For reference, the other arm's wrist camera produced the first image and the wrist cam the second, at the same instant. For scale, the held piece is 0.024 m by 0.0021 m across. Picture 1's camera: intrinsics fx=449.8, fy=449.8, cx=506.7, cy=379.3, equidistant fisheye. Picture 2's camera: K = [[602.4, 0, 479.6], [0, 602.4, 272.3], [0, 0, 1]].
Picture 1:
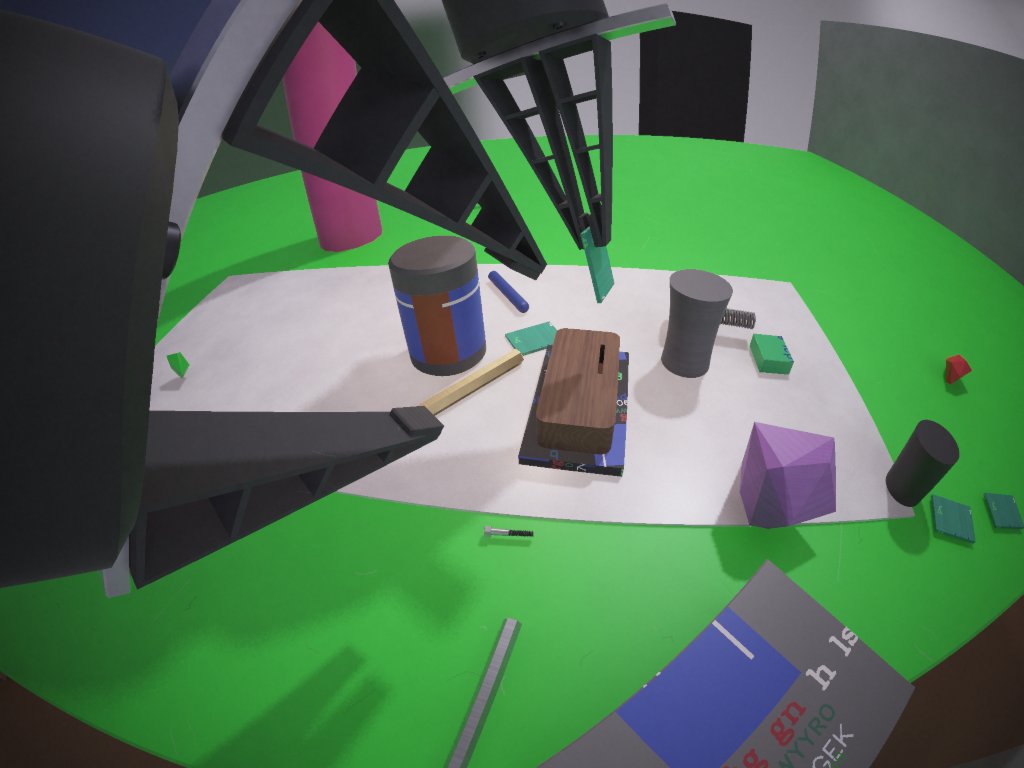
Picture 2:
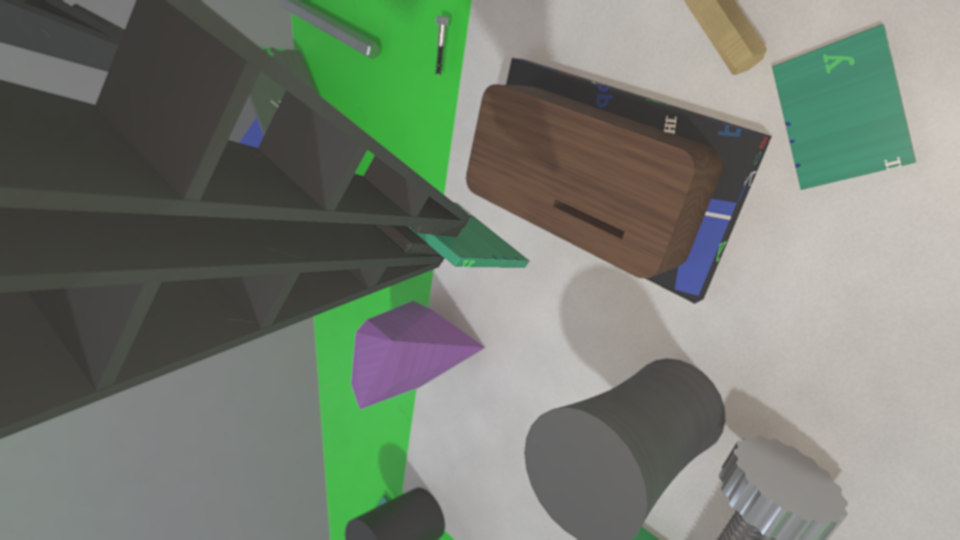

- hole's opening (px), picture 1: [601, 358]
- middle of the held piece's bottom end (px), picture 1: [606, 293]
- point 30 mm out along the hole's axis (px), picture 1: [605, 308]
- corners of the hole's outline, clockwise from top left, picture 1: [600, 344], [605, 344], [602, 374], [597, 373]
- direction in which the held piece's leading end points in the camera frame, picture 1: [0.29, 0.85, 0.45]
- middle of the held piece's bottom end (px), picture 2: [490, 234]
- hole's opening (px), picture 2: [587, 218]
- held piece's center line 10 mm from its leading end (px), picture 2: [470, 232]
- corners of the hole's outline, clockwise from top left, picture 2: [554, 198], [624, 231], [622, 239], [552, 206]
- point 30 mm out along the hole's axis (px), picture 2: [520, 232]
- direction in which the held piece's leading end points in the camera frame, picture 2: [0.47, 0.00, 0.88]
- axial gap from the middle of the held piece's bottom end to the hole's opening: 39.3 mm
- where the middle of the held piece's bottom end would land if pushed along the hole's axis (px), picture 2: [582, 216]
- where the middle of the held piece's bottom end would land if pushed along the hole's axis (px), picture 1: [601, 360]

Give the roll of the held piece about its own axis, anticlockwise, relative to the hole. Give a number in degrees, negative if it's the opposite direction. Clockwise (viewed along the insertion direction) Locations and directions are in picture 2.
-12

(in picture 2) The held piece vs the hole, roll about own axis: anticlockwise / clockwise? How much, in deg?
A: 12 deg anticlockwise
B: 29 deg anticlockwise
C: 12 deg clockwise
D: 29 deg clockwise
C

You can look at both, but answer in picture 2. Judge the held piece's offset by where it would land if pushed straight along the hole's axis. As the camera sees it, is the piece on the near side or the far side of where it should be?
the far side

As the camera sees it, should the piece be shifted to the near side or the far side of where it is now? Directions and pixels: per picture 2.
the near side

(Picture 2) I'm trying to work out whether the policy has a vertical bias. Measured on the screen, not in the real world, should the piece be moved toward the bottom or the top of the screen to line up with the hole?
Bottom

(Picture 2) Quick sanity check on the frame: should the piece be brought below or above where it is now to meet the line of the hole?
Below

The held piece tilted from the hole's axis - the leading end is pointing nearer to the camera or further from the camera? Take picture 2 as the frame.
further

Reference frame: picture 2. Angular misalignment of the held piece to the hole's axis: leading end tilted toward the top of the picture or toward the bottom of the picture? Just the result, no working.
down

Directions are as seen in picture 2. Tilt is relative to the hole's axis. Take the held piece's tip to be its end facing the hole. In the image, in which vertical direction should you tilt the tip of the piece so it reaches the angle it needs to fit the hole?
Up
